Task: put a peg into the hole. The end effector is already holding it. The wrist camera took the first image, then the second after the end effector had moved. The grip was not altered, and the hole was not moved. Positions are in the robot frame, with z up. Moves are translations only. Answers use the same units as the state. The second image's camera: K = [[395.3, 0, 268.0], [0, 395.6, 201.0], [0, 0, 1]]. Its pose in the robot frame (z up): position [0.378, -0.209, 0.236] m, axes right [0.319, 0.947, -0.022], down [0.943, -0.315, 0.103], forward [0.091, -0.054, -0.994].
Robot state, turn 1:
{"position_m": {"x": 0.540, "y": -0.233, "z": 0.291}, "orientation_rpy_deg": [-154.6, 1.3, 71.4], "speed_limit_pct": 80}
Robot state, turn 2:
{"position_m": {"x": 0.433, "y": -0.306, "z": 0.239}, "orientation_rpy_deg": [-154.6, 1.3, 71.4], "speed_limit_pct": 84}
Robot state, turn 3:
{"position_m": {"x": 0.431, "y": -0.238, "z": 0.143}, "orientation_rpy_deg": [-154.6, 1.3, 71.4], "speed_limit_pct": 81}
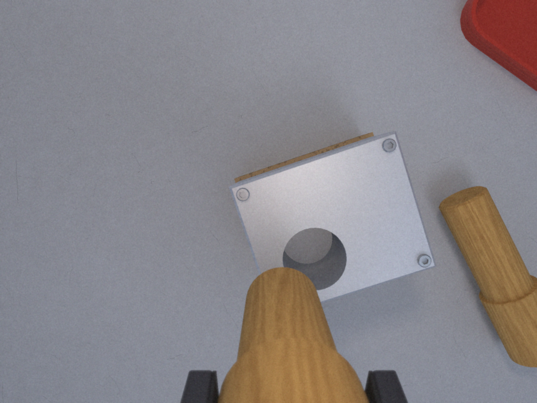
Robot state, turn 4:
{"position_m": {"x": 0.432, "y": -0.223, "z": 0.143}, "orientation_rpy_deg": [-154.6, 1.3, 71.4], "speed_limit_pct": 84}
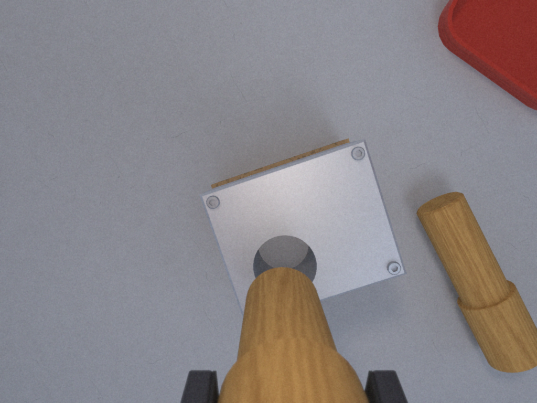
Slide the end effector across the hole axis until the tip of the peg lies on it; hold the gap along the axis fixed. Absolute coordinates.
{"x": 0.425, "y": -0.219, "z": 0.143}
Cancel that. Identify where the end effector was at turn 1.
{"x": 0.540, "y": -0.233, "z": 0.291}
